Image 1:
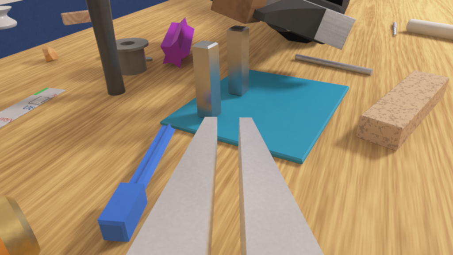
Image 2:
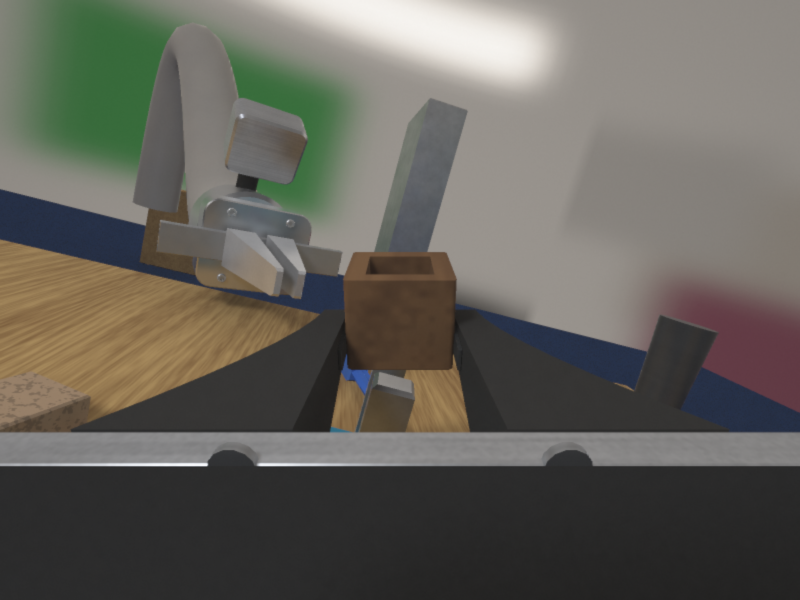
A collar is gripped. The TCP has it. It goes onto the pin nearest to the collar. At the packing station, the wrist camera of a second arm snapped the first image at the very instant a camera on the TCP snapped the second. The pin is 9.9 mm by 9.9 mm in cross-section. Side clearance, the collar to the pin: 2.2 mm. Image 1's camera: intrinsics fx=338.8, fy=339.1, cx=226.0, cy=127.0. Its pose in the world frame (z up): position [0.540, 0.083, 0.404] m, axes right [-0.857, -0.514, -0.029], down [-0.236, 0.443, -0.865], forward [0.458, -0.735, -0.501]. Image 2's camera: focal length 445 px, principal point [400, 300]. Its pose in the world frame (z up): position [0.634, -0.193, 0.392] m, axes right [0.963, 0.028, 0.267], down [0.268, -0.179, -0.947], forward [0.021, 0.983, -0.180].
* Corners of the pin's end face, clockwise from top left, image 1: [228, 28], [235, 25], [246, 26], [240, 29]
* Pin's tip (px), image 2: [395, 382]
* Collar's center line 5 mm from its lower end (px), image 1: [238, 7]
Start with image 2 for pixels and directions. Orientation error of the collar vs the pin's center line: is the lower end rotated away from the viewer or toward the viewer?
Away
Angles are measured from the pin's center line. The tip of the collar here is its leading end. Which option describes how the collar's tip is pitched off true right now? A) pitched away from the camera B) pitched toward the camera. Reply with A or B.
A
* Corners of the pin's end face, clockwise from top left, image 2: [379, 371], [411, 380], [411, 393], [377, 384]
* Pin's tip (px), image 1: [237, 27]
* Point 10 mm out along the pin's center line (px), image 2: [406, 342]
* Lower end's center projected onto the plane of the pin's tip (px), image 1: [236, 29]
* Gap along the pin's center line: 7.4 mm
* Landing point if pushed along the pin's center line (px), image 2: [391, 375]
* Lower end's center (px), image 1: [235, 16]
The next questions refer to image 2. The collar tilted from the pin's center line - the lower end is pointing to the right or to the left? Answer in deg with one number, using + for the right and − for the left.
+14
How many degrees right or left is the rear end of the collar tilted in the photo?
14° left.
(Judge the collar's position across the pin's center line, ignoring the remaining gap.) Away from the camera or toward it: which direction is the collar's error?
Away from the camera.
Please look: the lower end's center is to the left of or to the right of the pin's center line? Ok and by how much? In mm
Left, 1.2 mm
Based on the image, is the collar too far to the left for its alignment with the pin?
Yes
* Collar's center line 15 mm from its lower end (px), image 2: [399, 286]
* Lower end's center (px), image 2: [399, 346]
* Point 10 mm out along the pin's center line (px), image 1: [237, 9]
